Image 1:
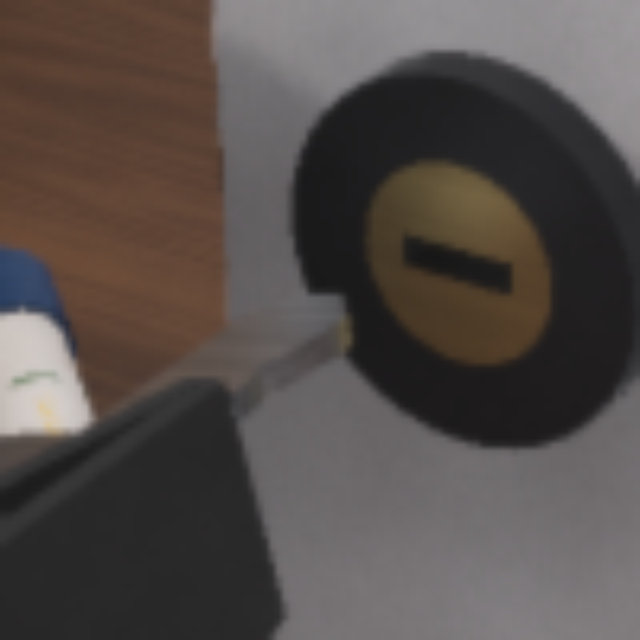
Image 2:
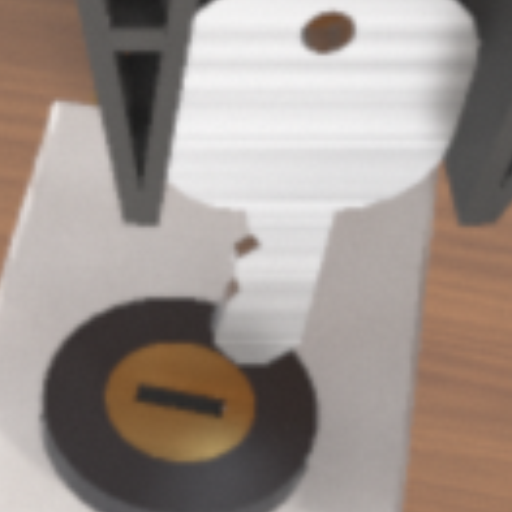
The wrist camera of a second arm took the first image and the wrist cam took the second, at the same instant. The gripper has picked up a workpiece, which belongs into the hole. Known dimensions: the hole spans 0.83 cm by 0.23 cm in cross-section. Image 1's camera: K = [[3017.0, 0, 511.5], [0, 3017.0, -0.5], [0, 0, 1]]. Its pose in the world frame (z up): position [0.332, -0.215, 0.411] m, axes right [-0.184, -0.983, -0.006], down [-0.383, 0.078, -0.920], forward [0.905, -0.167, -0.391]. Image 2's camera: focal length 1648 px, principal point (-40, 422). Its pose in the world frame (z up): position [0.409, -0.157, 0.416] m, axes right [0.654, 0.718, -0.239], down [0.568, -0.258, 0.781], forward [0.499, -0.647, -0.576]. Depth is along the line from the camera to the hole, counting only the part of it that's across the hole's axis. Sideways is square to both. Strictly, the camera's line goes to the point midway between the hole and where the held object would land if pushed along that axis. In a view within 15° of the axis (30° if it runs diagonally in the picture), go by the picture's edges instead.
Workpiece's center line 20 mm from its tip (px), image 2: (284, 202)
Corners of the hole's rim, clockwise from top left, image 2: (138, 383), (225, 399), (222, 418), (134, 401)
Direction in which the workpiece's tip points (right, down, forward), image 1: [0.53, -0.34, 0.78]
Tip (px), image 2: (249, 356)
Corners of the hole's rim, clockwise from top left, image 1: (402, 232), (513, 264), (513, 296), (403, 264)
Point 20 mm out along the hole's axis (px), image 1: (271, 403)
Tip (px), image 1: (330, 307)
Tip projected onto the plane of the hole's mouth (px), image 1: (386, 266)
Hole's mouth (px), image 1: (457, 264)

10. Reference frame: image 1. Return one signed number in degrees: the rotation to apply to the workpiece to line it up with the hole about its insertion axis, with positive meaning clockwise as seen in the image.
14

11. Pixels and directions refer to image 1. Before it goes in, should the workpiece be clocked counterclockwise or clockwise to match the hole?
clockwise
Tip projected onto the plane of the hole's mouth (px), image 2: (240, 398)
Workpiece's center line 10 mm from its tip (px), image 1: (235, 376)
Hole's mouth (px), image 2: (180, 400)
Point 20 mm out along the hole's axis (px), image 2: (205, 257)

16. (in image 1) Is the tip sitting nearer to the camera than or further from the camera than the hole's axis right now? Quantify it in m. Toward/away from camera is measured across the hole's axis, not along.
Further, 0.005 m

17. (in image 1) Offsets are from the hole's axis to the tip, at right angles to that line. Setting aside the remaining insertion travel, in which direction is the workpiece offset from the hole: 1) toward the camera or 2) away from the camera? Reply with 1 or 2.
2
